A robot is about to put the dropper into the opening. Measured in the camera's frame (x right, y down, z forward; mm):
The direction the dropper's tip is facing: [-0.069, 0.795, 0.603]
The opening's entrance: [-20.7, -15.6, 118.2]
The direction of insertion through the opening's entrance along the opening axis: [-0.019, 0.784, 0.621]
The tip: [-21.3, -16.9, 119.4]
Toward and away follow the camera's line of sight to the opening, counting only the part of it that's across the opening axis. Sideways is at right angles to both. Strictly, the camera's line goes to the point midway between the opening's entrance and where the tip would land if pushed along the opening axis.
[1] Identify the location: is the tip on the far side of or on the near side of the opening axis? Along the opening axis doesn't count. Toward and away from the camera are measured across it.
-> Far side
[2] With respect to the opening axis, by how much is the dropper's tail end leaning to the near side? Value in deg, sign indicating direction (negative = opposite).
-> -0.6
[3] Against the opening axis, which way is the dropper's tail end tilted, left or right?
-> Right
